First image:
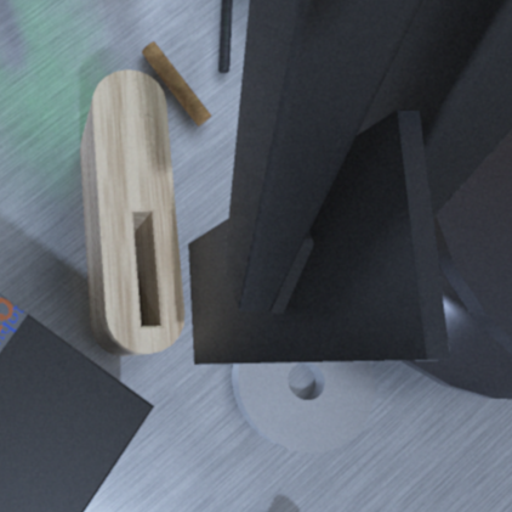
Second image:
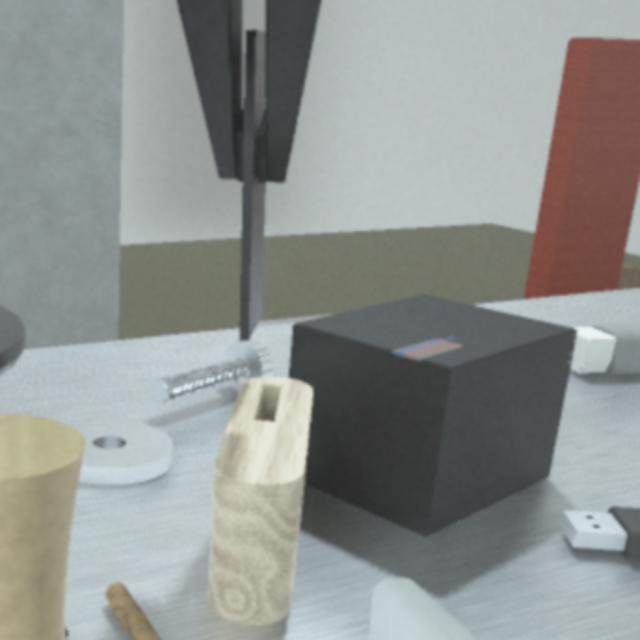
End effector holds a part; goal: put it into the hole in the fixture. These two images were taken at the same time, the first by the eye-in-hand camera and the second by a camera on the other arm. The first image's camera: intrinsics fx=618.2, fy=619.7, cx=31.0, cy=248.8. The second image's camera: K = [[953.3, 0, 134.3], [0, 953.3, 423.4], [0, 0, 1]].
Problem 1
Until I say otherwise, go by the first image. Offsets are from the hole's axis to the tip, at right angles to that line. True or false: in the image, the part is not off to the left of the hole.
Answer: True
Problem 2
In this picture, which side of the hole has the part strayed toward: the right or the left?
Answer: It has strayed toward the right.
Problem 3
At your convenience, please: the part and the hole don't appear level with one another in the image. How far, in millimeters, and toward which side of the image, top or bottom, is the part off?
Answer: Toward the bottom, 10.0 mm
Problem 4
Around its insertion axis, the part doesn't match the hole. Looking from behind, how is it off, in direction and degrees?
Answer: Clockwise by 2°
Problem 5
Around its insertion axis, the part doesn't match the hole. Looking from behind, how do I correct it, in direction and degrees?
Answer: Counter-clockwise by 2°
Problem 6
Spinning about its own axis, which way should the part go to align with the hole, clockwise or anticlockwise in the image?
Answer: It should go anticlockwise.
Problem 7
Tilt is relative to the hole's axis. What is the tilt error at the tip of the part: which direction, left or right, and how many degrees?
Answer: Left, 2°
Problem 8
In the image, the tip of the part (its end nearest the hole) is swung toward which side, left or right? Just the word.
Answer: left
